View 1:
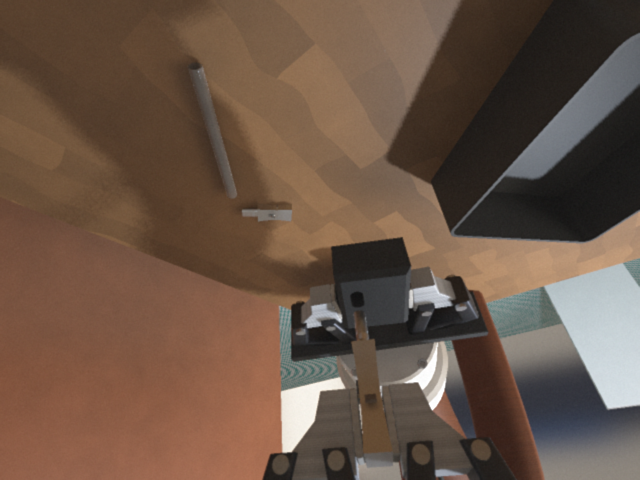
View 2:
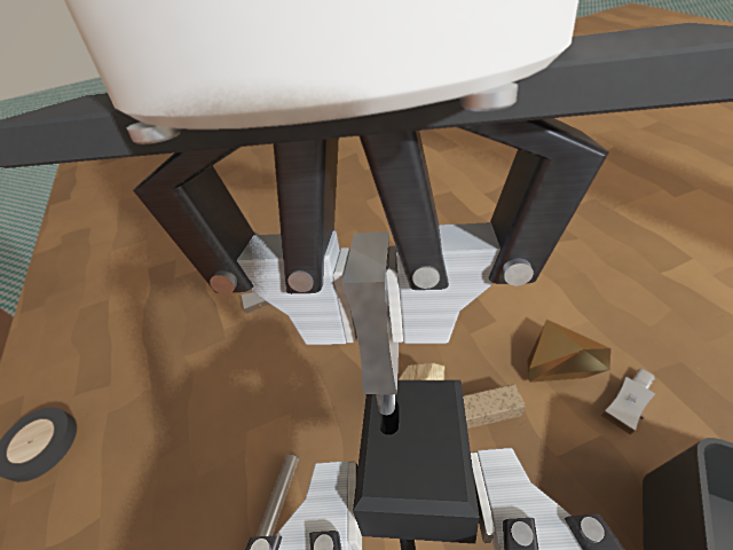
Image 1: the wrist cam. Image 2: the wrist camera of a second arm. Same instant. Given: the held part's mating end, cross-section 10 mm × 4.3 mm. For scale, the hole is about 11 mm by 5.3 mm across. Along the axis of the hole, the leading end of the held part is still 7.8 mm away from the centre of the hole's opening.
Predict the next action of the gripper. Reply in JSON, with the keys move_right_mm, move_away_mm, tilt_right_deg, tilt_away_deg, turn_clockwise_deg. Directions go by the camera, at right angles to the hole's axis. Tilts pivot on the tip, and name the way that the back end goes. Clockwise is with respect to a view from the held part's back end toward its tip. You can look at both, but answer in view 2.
{"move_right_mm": 0.0, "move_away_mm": 0.0, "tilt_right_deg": 0, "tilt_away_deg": 0, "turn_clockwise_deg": 0}
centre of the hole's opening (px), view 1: (357, 299)
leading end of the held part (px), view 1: (359, 317)
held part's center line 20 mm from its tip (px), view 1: (366, 369)
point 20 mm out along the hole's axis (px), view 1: (363, 347)
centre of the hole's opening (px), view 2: (389, 416)
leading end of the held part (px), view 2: (387, 399)
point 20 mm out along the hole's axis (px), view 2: (383, 368)
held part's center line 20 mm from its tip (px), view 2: (380, 346)
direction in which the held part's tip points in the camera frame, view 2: [0.11, 0.81, 0.58]
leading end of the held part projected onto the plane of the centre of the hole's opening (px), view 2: (389, 416)
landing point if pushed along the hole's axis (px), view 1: (357, 299)
